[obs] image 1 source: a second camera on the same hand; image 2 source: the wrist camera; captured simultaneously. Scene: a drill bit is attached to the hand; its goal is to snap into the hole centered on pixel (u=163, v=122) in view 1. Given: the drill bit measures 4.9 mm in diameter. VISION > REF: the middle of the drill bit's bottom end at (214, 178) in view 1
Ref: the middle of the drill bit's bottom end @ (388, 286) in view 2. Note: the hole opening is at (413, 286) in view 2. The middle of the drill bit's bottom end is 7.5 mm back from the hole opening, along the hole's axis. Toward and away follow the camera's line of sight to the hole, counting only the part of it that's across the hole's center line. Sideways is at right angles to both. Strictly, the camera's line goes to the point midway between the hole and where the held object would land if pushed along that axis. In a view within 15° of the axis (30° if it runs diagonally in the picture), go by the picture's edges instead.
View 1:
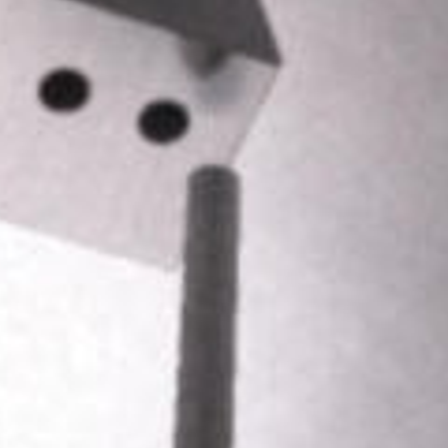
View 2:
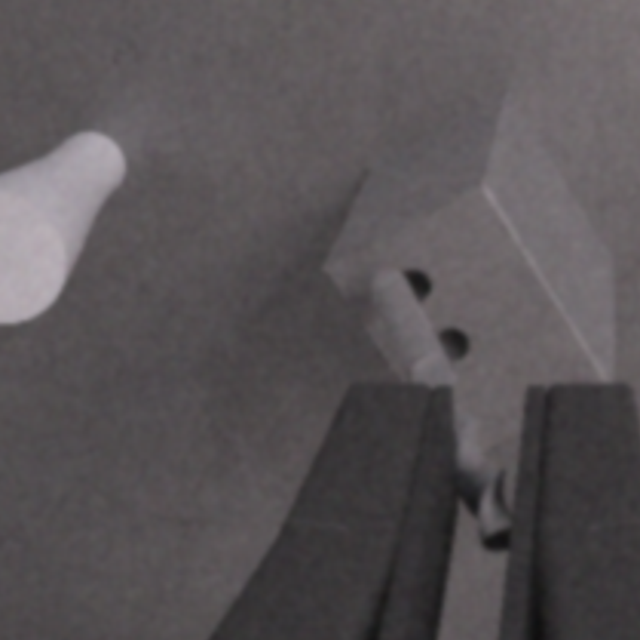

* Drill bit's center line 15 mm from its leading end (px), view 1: (208, 315)
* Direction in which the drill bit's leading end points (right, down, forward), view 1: [0.12, -0.62, 0.77]
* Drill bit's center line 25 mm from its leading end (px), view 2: (419, 351)
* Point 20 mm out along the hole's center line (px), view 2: (391, 352)
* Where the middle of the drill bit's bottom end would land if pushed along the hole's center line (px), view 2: (396, 263)
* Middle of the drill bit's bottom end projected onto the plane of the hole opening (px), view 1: (202, 132)

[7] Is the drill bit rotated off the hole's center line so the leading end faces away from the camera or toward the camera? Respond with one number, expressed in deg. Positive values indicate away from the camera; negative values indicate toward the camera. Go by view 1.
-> -13

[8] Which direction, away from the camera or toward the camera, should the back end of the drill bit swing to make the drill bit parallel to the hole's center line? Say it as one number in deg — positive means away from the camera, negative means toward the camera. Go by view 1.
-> -13

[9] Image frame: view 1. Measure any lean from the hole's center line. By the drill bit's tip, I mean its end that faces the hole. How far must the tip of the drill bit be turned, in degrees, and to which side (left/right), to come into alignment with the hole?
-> 13 degrees, left

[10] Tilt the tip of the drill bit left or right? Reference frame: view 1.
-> Left

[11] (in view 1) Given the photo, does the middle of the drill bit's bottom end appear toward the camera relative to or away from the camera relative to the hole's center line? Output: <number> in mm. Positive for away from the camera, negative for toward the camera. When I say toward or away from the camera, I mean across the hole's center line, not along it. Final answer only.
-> 2.1

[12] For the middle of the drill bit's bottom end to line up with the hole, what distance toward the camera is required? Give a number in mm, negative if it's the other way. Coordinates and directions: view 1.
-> 2.1

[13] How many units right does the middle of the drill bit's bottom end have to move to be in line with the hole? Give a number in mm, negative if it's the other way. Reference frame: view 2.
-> 3.1

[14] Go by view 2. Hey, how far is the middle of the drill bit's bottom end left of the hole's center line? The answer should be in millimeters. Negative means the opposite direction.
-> 3.1
